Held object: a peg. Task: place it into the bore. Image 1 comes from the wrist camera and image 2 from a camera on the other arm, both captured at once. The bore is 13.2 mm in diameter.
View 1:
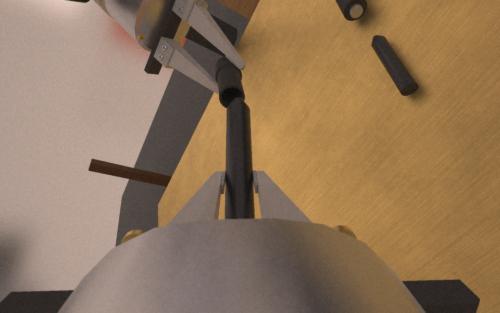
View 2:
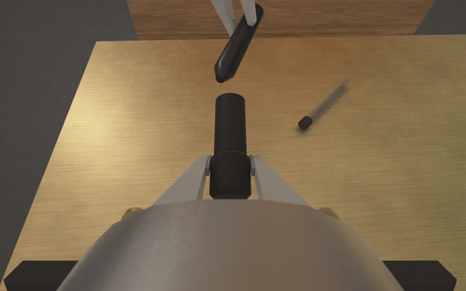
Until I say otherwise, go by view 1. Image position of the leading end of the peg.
(238, 100)

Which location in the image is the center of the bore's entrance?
(232, 97)

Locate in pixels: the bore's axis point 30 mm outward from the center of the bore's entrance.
(235, 122)

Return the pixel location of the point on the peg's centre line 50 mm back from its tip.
(239, 180)

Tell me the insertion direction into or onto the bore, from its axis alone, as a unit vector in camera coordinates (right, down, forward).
[-0.11, -0.60, 0.79]

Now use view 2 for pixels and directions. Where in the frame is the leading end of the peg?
(219, 79)

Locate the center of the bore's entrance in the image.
(230, 102)

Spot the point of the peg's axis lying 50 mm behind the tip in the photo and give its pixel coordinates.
(245, 29)

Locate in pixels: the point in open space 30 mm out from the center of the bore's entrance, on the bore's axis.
(230, 60)

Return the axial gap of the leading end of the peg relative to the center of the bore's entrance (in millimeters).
15 mm

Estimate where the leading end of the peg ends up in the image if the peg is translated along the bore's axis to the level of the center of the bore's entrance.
(219, 101)

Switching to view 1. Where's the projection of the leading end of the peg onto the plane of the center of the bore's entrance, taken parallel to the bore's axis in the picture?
(236, 89)

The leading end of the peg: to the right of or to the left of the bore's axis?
Right

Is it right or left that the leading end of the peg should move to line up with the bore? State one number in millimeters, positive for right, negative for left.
-3

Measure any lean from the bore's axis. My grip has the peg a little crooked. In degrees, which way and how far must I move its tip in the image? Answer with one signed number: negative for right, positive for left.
7°

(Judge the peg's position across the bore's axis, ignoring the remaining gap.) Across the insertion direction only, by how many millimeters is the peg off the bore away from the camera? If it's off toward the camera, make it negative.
-5 mm

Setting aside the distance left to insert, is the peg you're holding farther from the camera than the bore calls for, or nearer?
Nearer

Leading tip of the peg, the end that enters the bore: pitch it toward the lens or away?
Away

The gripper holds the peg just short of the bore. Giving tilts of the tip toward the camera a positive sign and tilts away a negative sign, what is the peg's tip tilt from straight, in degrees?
+19°
